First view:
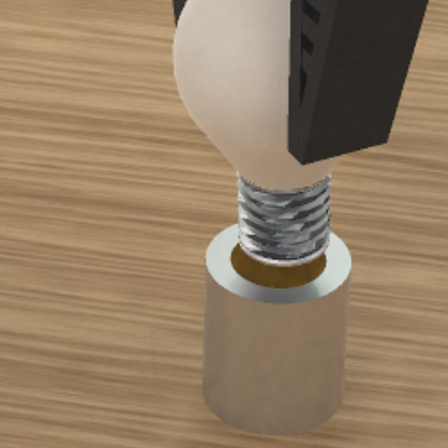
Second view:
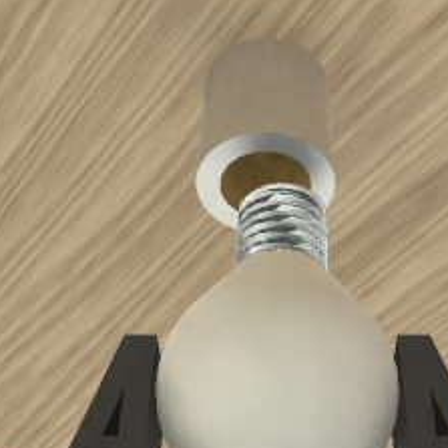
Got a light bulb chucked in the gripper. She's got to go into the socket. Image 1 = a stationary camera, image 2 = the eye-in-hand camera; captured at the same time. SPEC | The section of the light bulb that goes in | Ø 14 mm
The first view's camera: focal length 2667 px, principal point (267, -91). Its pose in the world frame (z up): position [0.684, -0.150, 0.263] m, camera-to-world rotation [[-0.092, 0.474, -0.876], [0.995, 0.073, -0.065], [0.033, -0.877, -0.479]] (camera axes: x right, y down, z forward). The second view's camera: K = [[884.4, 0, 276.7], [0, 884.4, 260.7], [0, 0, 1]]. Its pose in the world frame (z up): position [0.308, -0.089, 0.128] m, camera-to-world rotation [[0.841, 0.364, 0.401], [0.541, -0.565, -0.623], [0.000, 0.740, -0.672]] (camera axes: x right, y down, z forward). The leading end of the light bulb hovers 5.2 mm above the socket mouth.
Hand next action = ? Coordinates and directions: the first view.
Swing the light bulb's back end 2 deg right, pivoting on its leading end. Move the light bulb 0.7 mm left and 2.6 mm away from the camera. Then slide it straight in.
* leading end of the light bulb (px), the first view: (284, 241)
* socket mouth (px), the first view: (278, 259)
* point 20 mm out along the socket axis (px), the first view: (283, 148)
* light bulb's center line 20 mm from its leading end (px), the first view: (283, 128)
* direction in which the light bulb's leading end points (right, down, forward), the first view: [0.00, 0.88, 0.47]
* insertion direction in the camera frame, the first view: [-0.03, 0.88, 0.48]
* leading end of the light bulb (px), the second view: (282, 212)
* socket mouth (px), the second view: (265, 186)
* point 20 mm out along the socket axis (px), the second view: (264, 281)
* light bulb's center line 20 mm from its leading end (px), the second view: (279, 315)
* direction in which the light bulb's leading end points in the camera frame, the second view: [0.02, -0.76, 0.65]
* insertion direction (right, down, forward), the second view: [0.00, -0.74, 0.67]
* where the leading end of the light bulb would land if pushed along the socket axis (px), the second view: (282, 189)
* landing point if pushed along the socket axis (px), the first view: (282, 270)
